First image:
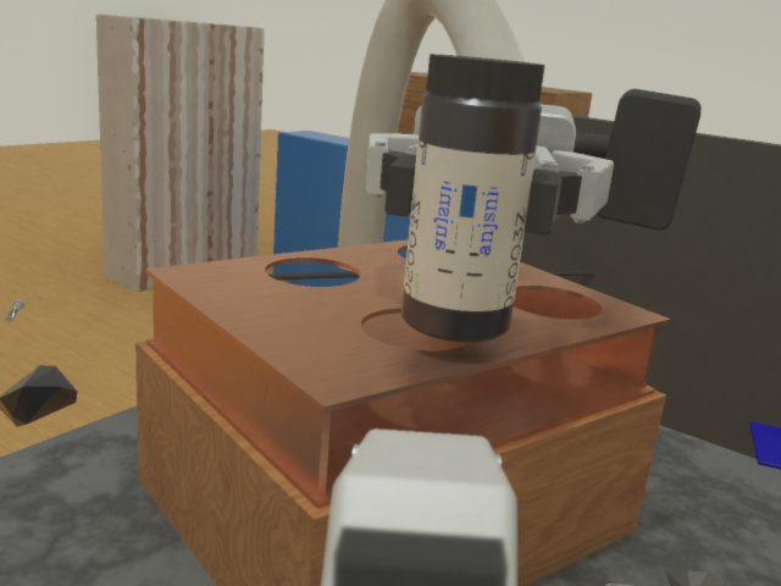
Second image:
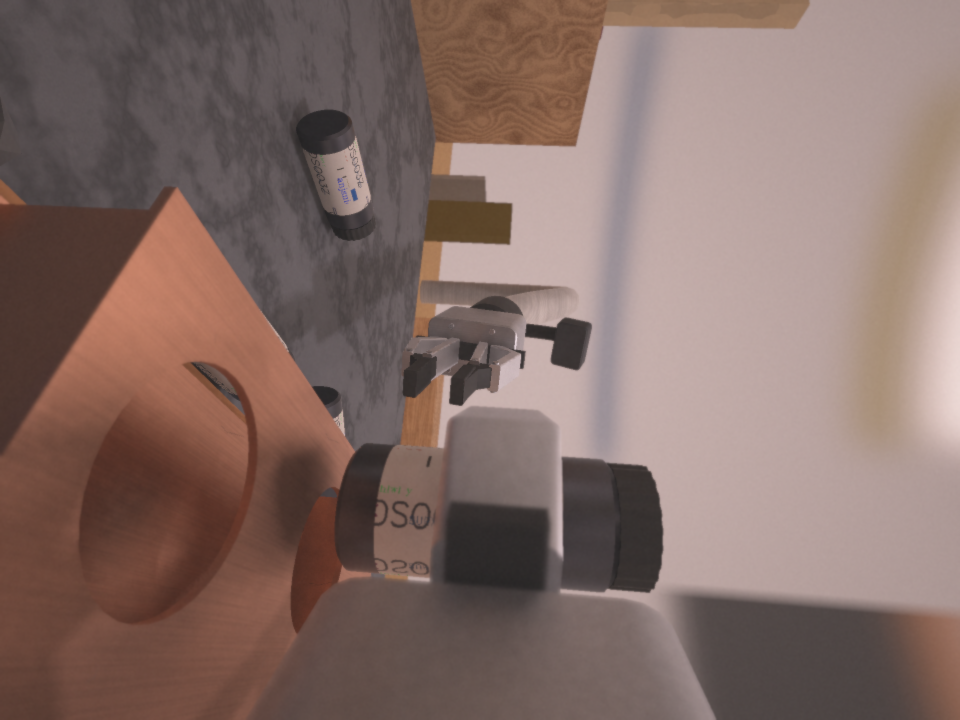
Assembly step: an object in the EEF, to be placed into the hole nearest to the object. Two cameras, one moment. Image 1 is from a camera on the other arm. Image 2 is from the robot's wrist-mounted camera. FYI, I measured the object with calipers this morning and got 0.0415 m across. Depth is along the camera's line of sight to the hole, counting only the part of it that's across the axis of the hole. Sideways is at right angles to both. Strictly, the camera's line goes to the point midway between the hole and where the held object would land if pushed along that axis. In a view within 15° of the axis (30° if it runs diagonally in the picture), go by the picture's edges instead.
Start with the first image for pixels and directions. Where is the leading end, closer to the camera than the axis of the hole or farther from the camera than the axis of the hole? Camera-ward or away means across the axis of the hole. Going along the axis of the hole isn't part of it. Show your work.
The first image: leading end at (455, 323), hole at (417, 328)
The second image: leading end at (354, 504), hole at (322, 558)
Let g be the gap along the axis, d the offset away from the first image's camera, and s the offset to the right in the first image
s ≈ 14.2 mm
In the first image it looks 3.3 mm out along the axis: 0.93 g + 0.36 d - 0.01 s = 3.3
In the second image it looks -17.6 mm across the axis (down is positive): 0.64 d - 0.77 s = -17.6
Solving: g = 7.7 mm, d = -10.4 mm
=> Closer

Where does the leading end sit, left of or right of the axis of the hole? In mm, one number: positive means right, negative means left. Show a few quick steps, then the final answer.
Leading end at (455, 323), hole at (417, 328)
Gap along the axis ≈ 7.7 mm
Pushed straight in, it lands at (452, 342)
Its miss has a component of 36.3 px right
Scale that way ≈ 2.56 px/mm
Offset = 36.3 / 2.56 = 14.2 mm
=> 14.2

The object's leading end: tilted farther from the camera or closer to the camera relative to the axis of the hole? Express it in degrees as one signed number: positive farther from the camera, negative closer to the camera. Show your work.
If it were straight, the object would be seen about 70° from end-on
It's seen about 70° from end-on
Its rear end leans 70 - 70 = 0°
=> 0
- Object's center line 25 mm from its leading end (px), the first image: (462, 260)
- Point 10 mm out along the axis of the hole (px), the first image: (420, 304)
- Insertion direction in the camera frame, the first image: [-0.09, 0.94, 0.32]
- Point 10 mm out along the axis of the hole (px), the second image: (352, 560)
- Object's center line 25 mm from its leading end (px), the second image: (427, 509)
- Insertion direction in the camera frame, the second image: [-1.00, -0.06, 0.06]
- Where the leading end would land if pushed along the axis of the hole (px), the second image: (332, 502)
